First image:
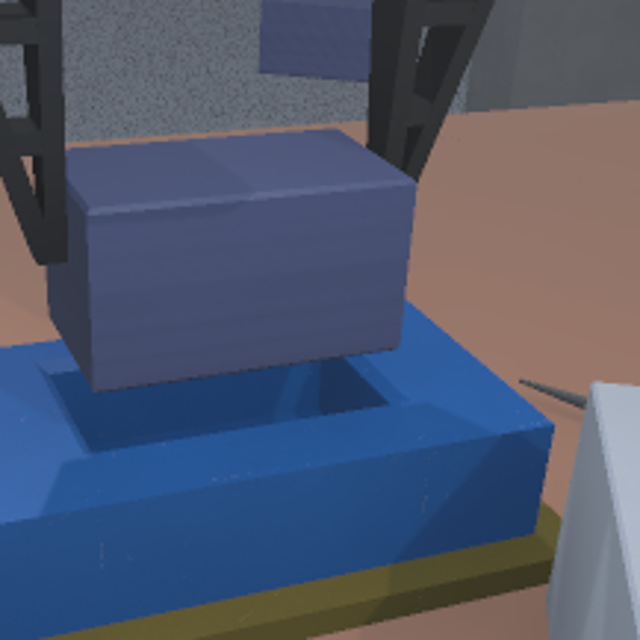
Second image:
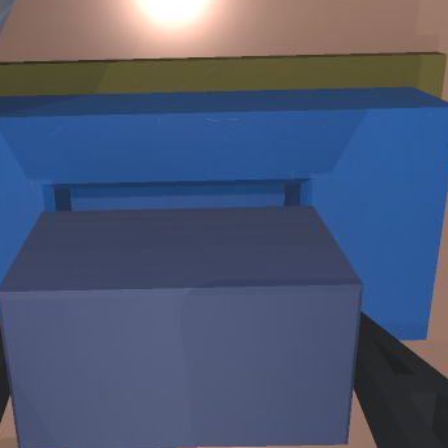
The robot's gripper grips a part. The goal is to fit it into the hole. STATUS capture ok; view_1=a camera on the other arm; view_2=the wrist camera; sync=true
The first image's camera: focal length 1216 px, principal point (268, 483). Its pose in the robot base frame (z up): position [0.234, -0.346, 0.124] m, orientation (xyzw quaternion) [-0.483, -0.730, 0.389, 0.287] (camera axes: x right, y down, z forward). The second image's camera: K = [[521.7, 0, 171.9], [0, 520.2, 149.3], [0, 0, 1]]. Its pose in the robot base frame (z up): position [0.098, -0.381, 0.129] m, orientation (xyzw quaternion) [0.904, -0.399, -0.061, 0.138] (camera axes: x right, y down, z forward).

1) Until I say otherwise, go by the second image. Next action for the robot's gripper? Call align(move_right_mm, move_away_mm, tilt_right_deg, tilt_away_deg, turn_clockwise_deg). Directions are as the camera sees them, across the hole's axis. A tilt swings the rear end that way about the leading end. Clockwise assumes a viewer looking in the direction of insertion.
align(0.1, 0.3, 0, 0, 0)
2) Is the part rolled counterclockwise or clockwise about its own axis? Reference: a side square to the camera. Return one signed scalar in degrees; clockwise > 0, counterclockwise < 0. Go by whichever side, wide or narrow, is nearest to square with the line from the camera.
0
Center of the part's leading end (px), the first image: (221, 335)
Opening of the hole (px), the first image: (219, 381)
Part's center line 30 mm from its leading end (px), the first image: (225, 165)
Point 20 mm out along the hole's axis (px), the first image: (222, 276)
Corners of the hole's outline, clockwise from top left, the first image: (48, 364), (323, 327), (395, 397), (93, 446)
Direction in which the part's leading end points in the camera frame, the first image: [-0.04, 0.85, 0.53]
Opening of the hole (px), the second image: (178, 252)
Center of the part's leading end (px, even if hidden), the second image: (178, 272)
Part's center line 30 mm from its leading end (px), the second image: (181, 374)
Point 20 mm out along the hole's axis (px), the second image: (180, 304)
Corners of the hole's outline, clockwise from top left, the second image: (51, 192), (303, 187), (296, 308), (64, 313)
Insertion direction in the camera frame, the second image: [0.00, -0.30, 0.95]
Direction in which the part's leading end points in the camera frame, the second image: [0.00, -0.30, 0.95]
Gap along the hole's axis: 9 mm
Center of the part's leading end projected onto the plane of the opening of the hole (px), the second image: (178, 251)
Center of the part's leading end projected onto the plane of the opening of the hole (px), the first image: (220, 381)
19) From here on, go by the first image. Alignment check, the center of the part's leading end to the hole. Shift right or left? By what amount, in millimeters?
0 mm
